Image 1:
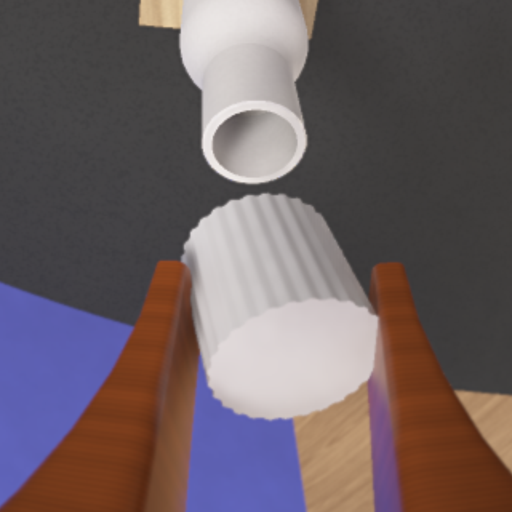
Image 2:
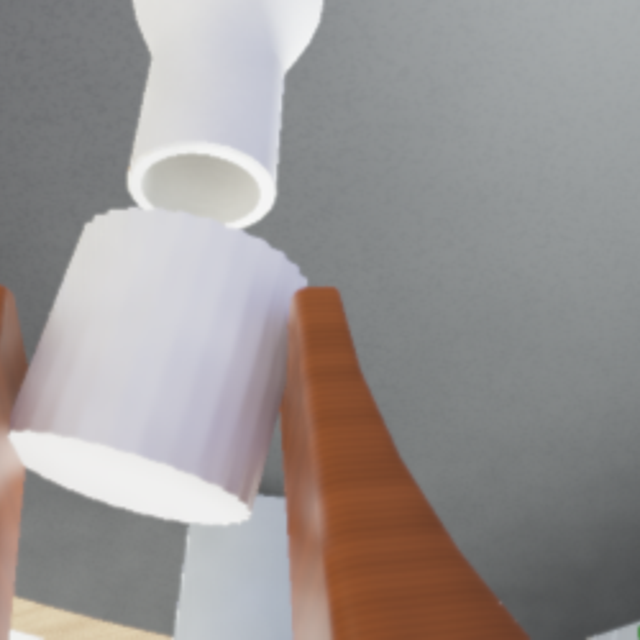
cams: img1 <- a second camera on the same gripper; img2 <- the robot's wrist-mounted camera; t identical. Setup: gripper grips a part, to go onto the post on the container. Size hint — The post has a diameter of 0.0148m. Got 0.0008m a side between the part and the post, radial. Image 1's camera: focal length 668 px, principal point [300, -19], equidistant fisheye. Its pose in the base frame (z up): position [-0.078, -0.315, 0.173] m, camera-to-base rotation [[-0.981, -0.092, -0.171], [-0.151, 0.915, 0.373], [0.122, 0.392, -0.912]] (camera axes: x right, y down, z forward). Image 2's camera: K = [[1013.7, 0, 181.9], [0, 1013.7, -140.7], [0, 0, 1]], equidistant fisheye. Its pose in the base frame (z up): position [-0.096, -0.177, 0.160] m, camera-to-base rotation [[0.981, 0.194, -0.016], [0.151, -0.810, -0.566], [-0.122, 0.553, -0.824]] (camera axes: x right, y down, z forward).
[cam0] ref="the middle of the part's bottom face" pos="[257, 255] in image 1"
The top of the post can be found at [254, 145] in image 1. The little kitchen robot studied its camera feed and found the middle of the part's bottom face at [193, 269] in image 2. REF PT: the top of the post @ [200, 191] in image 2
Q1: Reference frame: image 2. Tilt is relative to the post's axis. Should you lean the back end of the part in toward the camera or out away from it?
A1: toward

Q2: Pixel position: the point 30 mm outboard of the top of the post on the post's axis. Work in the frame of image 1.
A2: [274, 310]

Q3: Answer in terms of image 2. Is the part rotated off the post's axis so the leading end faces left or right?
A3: right

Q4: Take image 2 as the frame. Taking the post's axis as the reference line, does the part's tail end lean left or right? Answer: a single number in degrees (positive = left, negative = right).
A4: 8.4

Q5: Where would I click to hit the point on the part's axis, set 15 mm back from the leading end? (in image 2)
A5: [142, 428]

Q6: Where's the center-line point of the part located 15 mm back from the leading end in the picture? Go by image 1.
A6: [287, 334]

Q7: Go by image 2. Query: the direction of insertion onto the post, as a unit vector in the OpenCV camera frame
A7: [0.12, -0.55, 0.82]

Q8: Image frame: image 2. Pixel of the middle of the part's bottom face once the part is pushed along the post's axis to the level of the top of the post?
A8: [211, 144]

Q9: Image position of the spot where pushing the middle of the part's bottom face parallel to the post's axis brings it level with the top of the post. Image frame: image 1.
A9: [250, 185]

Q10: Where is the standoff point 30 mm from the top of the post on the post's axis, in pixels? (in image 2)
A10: [159, 466]

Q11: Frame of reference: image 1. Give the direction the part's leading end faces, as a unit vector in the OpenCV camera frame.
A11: [-0.27, -0.27, 0.92]

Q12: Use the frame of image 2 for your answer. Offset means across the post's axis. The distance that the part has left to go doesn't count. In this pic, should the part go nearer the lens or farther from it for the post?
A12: Farther
